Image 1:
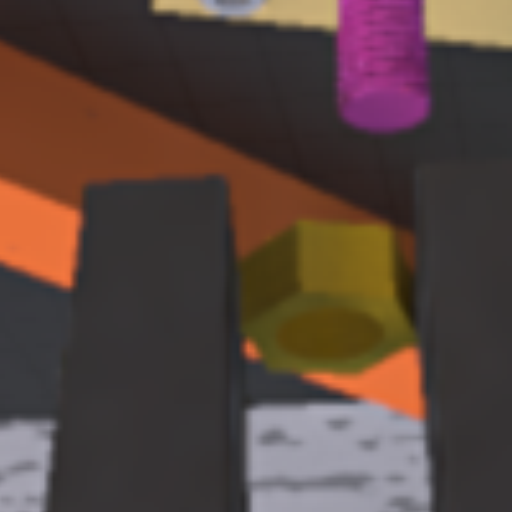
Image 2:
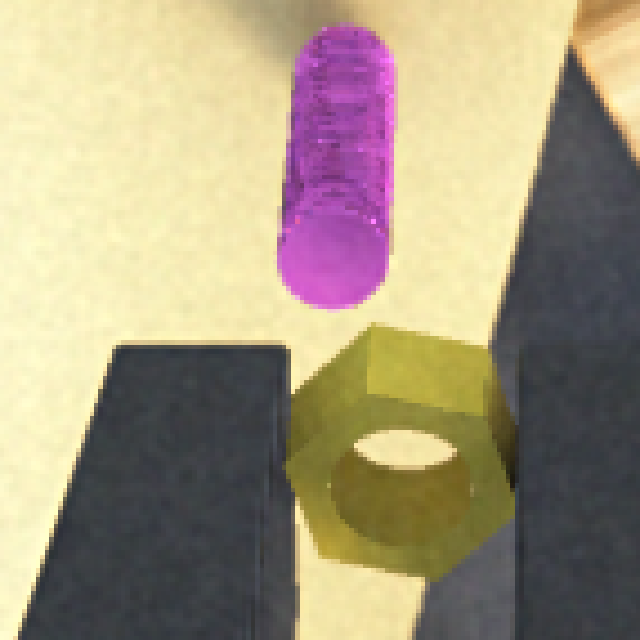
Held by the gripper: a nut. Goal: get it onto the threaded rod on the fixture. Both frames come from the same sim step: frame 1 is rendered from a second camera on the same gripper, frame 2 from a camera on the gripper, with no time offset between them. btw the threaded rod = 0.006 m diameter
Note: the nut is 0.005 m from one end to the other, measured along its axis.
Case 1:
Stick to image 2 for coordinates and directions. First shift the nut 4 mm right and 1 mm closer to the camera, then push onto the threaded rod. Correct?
No. That move goes the wrong way. Swing the nut's back end 7.5 degrees closer to the camera, pivoting on its leading end. Shift the nut 4 mm left and 1 mm closer to the camera. Then push it straight on.

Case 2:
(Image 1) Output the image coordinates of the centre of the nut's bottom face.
x=326, y=262

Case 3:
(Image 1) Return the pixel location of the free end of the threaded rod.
x=384, y=110

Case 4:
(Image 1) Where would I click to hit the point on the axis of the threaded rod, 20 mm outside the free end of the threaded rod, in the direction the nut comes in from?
x=392, y=403

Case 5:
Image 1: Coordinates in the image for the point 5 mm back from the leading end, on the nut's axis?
x=330, y=333

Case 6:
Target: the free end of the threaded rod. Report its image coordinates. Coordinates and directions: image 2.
x=333, y=260

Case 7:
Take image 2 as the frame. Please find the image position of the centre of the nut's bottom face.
x=407, y=412

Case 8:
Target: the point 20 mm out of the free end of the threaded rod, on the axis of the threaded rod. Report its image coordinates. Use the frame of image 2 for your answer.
x=317, y=497

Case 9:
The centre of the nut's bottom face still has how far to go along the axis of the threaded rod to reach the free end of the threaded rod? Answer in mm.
11 mm

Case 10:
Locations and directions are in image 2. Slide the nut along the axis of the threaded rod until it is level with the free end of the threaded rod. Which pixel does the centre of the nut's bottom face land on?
x=409, y=284

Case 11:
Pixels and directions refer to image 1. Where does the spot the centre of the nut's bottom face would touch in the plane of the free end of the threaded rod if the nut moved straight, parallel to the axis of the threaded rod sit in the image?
x=324, y=101

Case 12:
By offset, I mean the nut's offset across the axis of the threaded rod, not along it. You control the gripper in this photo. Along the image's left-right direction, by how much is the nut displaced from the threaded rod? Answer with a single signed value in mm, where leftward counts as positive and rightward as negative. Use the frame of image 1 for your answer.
+4 mm

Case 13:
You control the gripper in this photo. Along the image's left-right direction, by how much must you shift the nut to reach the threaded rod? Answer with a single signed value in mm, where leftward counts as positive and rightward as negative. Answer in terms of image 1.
-4 mm
